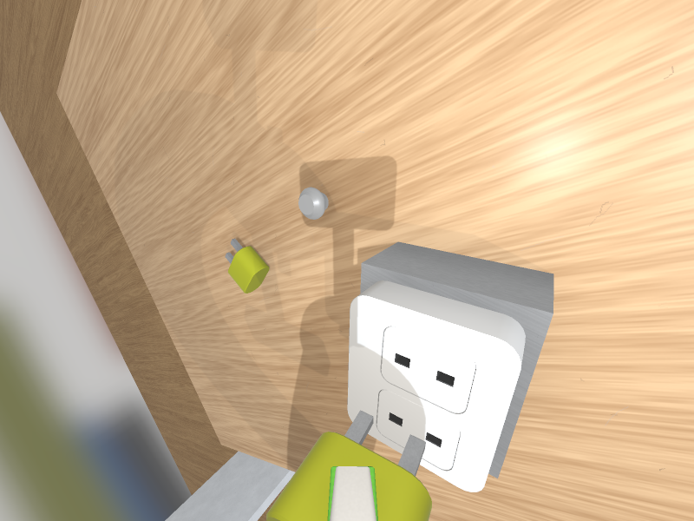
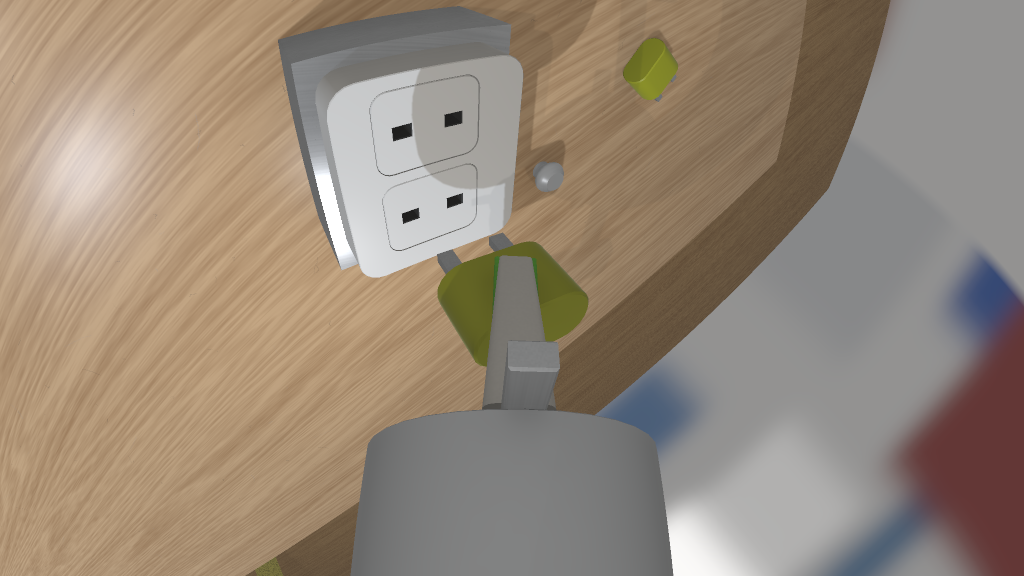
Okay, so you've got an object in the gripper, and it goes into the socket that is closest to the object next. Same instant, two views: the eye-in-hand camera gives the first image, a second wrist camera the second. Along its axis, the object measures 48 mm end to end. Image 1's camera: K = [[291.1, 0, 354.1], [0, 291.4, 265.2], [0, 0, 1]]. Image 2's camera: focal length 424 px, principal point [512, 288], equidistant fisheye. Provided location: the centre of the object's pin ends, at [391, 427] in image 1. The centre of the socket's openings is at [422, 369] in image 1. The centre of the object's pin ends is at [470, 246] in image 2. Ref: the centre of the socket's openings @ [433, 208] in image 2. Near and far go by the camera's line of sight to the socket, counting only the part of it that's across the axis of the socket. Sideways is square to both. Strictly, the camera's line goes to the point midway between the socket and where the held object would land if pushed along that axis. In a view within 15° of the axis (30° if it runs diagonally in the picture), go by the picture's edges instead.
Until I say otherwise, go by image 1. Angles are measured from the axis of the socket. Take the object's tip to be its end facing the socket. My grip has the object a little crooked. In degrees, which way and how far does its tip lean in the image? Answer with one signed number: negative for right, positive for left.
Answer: 4°
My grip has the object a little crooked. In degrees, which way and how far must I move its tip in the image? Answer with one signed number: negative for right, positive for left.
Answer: -4°
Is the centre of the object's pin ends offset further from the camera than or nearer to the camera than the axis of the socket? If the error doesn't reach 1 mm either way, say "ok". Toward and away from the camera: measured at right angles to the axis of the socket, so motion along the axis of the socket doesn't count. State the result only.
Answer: further
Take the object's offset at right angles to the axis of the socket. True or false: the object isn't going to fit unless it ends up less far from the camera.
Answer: True
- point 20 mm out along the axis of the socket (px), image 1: [406, 396]
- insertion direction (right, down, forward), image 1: [0.54, -0.31, 0.78]
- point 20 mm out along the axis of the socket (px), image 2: [453, 233]
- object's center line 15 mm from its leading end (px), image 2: [488, 269]
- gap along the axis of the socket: 3.44 cm
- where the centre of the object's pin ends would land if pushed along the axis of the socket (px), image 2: [432, 200]
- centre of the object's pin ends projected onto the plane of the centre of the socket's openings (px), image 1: [422, 376]
